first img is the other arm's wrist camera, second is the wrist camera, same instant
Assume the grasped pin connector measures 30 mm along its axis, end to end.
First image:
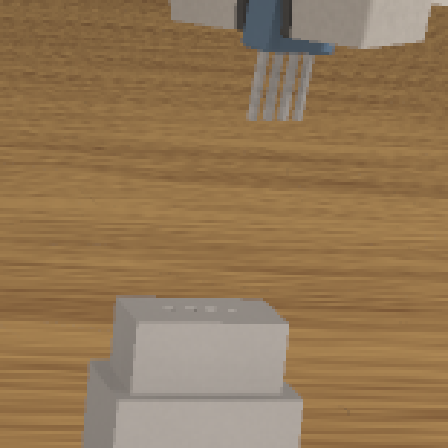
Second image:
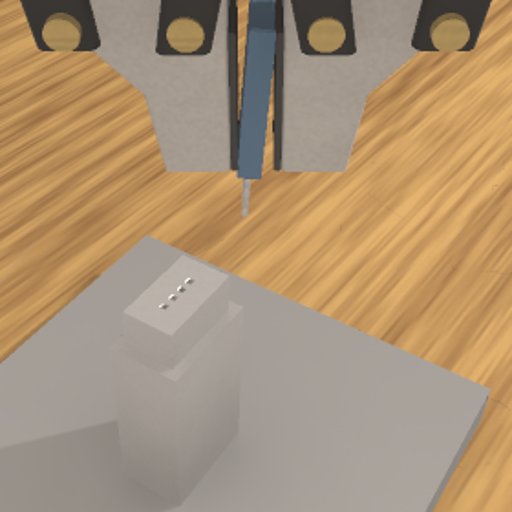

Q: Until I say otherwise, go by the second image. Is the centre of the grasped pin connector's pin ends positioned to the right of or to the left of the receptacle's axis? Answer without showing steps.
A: right

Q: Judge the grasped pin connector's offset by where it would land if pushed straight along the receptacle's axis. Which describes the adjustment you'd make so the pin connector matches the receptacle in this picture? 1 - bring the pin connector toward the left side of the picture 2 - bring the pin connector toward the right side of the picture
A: 1

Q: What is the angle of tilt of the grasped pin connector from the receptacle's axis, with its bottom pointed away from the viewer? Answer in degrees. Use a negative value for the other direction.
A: -3

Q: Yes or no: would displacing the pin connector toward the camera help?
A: No

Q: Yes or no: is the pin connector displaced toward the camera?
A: Yes

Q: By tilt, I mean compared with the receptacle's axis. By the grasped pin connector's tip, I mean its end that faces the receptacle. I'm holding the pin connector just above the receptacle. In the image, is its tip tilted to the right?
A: No

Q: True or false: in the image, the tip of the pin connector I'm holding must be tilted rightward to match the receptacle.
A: True

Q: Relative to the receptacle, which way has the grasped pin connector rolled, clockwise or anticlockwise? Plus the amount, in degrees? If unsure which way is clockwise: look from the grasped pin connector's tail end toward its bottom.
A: anticlockwise, 32 degrees

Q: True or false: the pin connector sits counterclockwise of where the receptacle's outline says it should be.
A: True.
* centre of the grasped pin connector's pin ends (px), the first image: (274,120)
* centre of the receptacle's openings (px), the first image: (201,309)
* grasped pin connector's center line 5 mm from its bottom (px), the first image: (283,73)
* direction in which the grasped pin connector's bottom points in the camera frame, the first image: [-0.17, 0.96, 0.22]
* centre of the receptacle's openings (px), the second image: (177,293)
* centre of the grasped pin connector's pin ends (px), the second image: (244,200)
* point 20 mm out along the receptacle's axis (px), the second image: (174,203)
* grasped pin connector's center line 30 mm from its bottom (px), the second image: (262,15)
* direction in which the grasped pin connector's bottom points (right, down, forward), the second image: [-0.09, 0.78, 0.61]
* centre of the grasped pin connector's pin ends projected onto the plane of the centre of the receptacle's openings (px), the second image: (240,312)
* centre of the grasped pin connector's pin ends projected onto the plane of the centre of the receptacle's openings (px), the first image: (251,341)

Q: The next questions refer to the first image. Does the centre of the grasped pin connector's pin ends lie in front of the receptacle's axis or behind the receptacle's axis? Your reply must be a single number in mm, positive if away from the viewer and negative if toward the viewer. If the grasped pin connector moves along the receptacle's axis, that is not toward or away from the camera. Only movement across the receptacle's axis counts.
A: -10.5

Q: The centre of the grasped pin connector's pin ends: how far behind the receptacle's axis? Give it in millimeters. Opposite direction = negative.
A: -10.5
